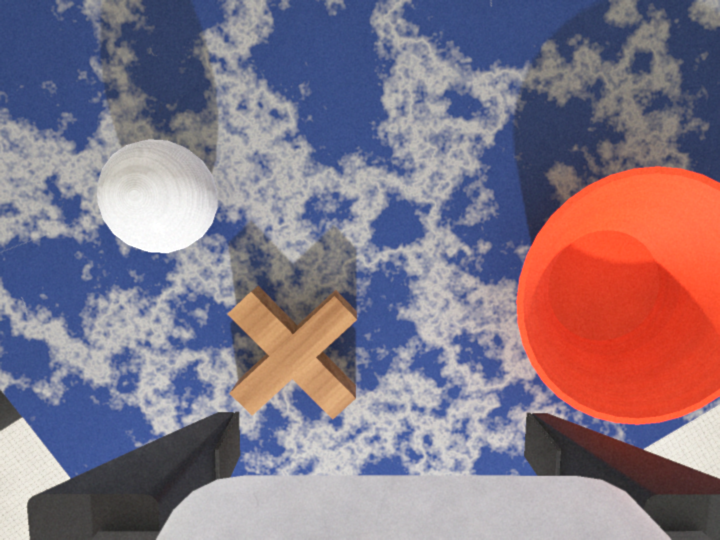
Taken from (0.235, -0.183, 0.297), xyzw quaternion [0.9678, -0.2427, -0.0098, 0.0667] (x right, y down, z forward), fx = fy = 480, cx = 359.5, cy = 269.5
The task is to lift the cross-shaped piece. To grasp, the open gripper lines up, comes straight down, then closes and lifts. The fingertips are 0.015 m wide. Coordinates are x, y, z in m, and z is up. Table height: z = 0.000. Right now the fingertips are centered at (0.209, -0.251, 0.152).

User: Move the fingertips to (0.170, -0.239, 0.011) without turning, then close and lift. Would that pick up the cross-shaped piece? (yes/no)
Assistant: yes

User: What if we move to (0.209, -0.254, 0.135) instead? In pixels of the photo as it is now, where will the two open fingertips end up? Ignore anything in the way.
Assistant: (255, 417) and (511, 418)

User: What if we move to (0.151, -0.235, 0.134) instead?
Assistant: (87, 447) and (342, 447)

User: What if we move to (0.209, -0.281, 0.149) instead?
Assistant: (287, 503) and (559, 503)

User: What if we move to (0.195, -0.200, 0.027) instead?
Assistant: (224, 264) and (385, 265)

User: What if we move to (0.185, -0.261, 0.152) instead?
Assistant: (190, 493) and (470, 493)

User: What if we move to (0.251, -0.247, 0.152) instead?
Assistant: (351, 361) and (639, 363)

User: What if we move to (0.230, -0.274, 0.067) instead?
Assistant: (338, 371) and (520, 372)
